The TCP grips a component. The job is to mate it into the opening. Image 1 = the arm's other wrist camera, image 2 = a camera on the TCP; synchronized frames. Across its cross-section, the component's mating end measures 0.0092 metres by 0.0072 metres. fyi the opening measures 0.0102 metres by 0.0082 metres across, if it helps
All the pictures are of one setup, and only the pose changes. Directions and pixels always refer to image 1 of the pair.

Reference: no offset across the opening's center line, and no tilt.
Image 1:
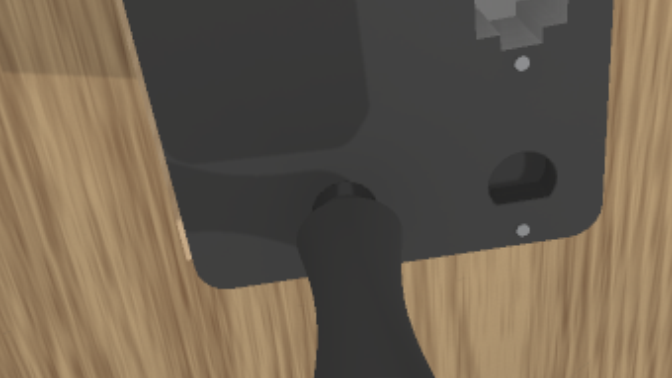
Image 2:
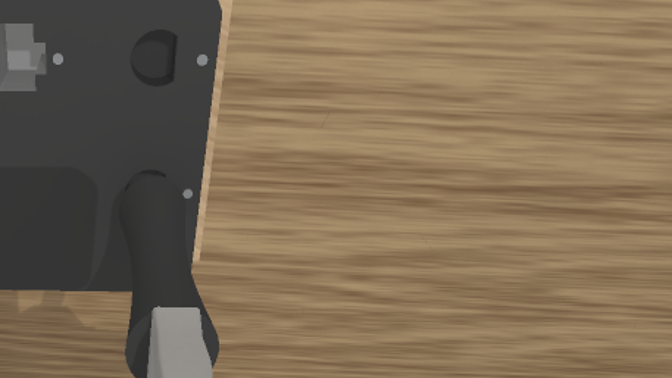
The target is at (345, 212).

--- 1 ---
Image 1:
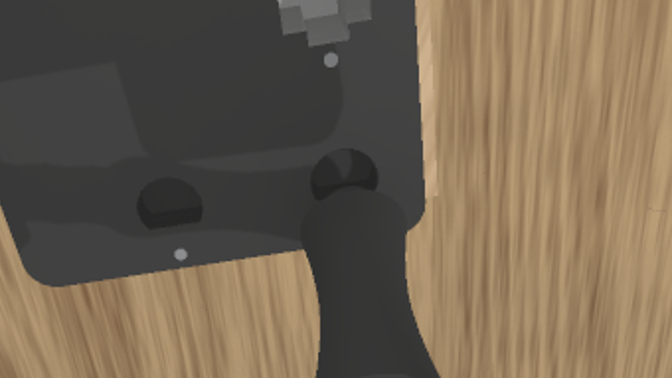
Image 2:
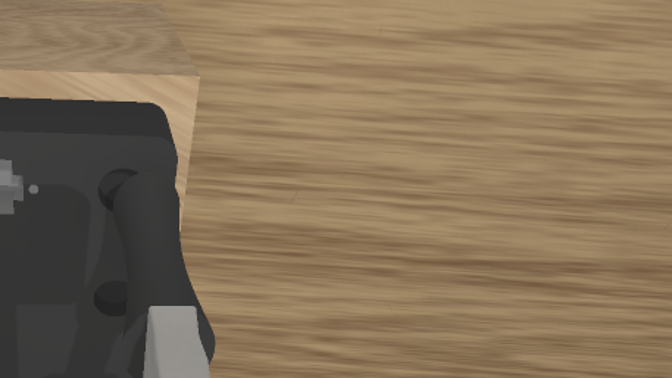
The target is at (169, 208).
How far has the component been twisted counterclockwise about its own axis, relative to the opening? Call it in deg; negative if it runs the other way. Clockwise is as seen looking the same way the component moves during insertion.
+1.5

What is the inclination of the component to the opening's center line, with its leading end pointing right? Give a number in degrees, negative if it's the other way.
+2.6

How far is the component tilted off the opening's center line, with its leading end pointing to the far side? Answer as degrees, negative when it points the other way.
-1.3

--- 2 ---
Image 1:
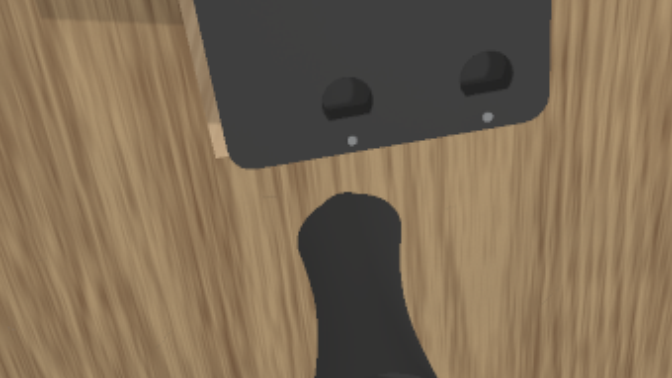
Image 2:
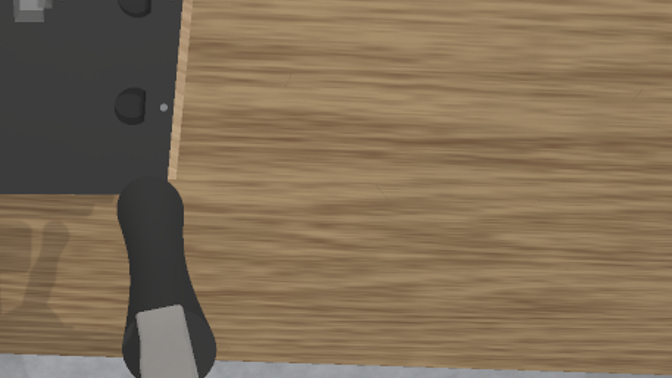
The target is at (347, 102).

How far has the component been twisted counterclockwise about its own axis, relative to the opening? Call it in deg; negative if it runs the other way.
+15.4

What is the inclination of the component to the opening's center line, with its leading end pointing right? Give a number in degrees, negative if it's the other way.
+0.1

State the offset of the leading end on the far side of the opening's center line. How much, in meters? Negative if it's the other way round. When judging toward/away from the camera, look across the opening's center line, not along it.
+0.0002

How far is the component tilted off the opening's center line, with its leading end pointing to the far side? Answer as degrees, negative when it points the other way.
+1.3

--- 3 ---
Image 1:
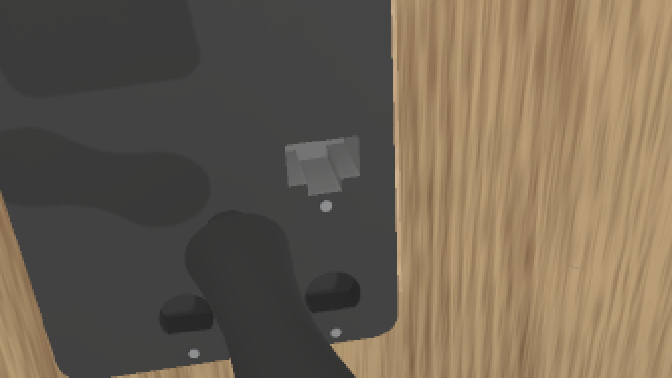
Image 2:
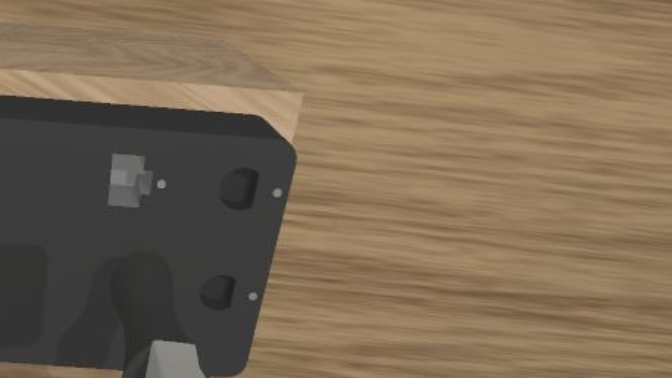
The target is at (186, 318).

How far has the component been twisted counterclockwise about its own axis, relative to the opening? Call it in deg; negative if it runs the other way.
-2.7

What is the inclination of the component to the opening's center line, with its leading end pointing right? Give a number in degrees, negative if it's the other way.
-7.2

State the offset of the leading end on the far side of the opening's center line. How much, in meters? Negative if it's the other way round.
-0.0235

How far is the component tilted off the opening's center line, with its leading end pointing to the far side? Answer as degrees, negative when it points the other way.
+0.5
